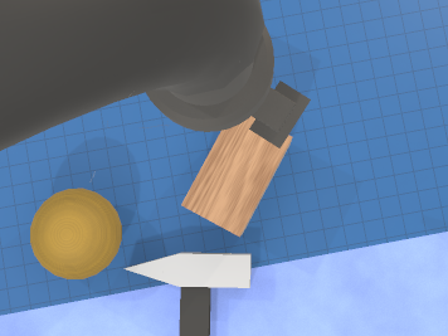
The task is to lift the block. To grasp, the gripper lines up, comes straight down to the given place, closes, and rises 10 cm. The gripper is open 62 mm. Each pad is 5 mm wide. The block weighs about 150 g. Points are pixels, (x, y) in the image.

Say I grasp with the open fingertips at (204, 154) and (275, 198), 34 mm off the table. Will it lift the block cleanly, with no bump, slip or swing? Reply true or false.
true
